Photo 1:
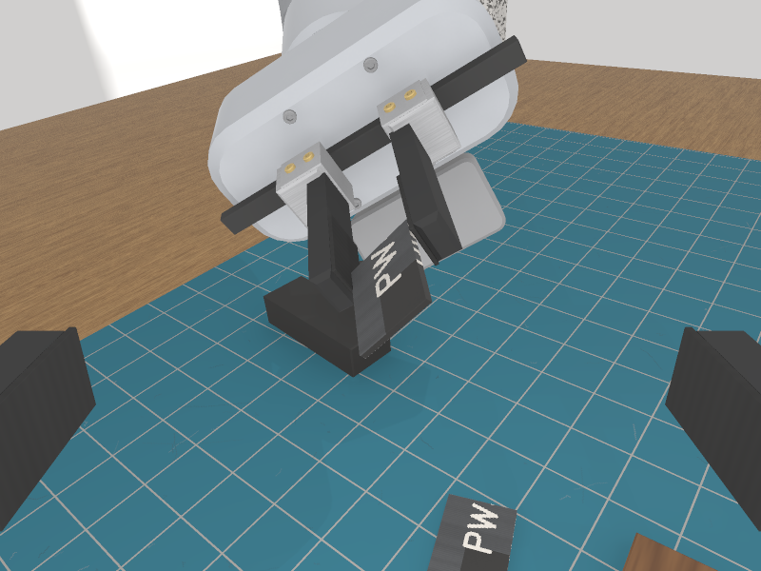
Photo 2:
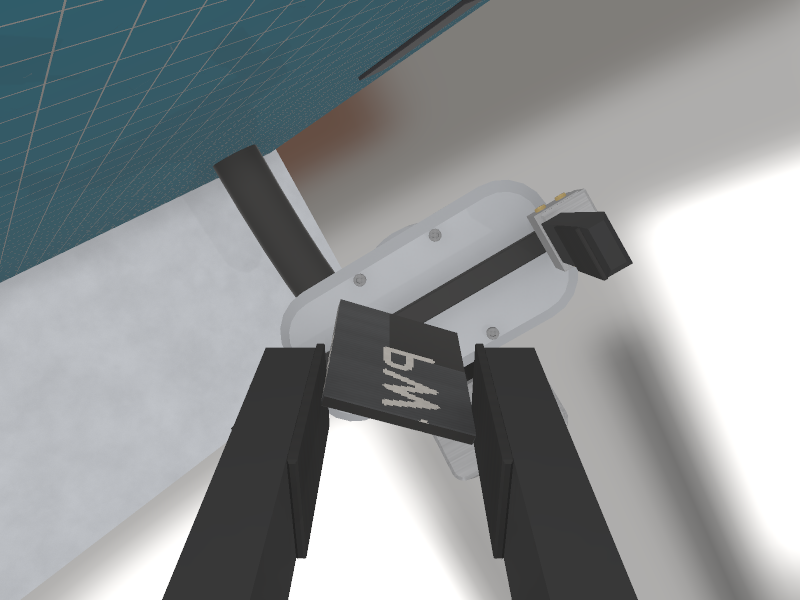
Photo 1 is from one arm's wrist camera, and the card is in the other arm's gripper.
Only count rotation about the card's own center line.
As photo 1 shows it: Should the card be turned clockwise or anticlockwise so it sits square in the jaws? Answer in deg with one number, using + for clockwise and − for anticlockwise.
18
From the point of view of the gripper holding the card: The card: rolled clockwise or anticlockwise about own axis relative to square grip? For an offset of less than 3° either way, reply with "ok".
clockwise
